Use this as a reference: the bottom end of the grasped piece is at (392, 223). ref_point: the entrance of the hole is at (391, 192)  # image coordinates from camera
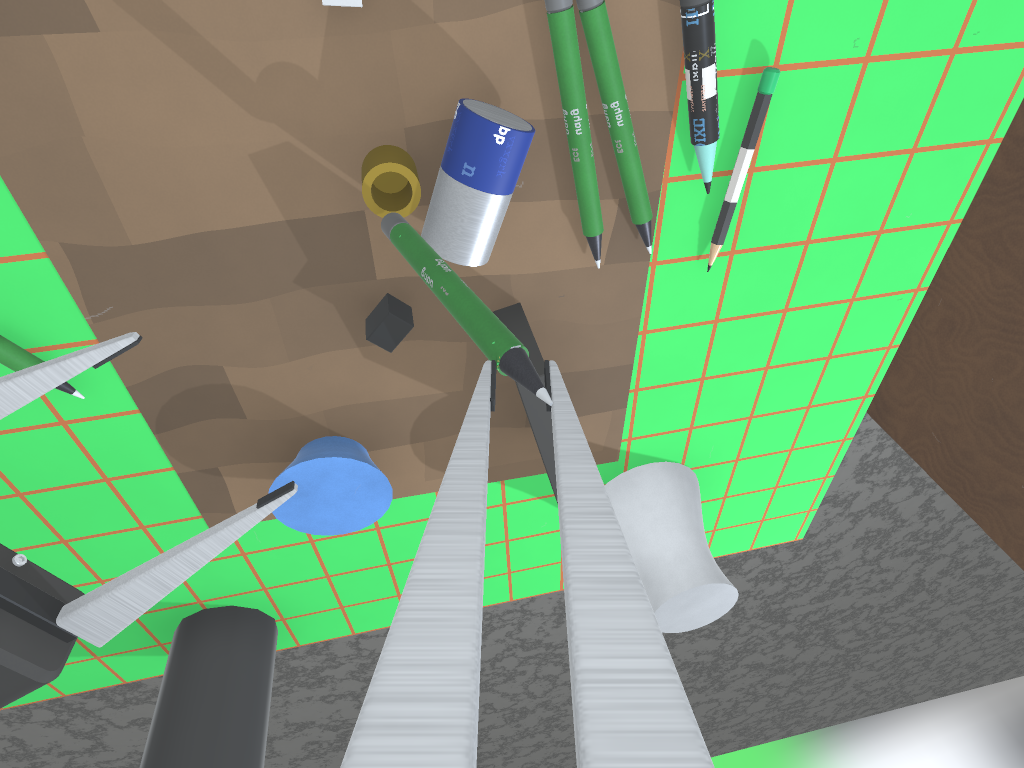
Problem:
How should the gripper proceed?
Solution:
Swing the grasped piece's tail end 16 deg left and 2 deg farther from the camera, pivoting on its leading end. Move the grasped piece 11.8 mm closer to the camera. Then slide it straight in.
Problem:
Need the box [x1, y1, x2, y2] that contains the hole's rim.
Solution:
[371, 171, 412, 211]
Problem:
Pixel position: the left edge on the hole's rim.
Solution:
(371, 193)
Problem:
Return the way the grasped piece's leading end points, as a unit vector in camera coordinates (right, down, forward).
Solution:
[-0.46, -0.55, 0.70]
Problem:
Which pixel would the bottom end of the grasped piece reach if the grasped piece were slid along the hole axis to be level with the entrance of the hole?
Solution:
(391, 219)
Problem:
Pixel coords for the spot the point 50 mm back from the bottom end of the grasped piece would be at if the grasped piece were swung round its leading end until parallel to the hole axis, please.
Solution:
(398, 283)
